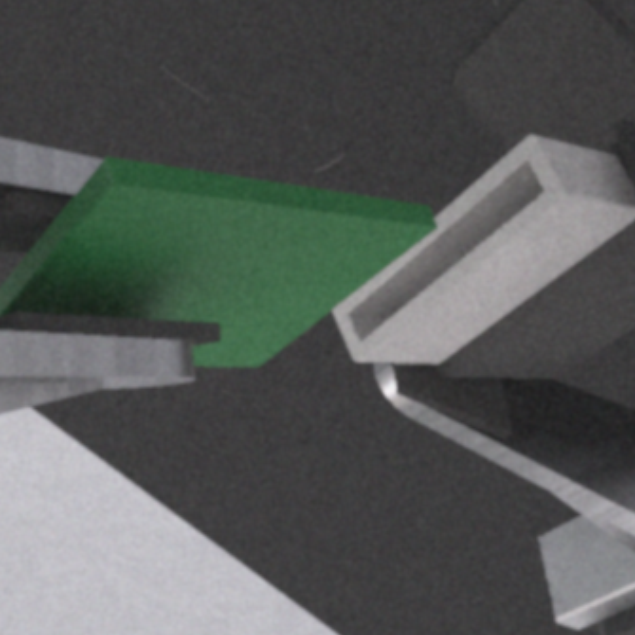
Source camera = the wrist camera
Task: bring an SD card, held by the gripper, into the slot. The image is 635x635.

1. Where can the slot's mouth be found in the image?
(436, 257)
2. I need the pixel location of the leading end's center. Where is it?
(337, 293)
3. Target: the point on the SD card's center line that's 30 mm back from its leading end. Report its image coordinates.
(48, 273)
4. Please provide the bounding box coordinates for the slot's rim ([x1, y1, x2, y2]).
[347, 159, 543, 341]
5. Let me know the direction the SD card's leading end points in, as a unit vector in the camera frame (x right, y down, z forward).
[0.80, -0.03, 0.60]
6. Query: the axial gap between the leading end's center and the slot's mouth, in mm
16.4 mm
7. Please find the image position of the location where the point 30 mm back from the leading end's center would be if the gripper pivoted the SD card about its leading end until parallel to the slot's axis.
(48, 270)
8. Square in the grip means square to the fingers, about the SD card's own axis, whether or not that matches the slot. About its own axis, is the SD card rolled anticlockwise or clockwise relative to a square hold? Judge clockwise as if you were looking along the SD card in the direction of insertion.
anticlockwise
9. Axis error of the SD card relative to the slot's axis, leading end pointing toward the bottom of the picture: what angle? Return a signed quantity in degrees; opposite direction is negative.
0
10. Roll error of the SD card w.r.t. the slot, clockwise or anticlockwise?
clockwise
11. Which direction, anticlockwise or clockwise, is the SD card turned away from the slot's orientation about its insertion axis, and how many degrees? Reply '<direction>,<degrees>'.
clockwise,3
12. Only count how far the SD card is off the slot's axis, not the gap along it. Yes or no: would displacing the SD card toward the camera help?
No
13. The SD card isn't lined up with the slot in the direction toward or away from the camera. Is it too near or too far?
Too near
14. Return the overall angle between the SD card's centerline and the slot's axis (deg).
0 deg
